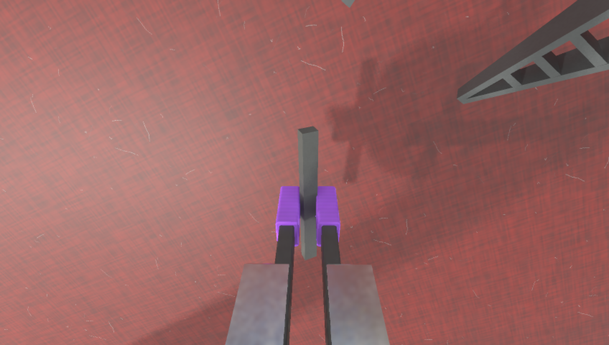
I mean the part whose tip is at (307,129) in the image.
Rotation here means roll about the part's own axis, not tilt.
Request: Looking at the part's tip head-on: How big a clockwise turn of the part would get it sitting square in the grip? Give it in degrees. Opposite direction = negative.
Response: 24
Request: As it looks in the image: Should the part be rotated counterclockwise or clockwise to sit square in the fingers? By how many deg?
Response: 24° clockwise
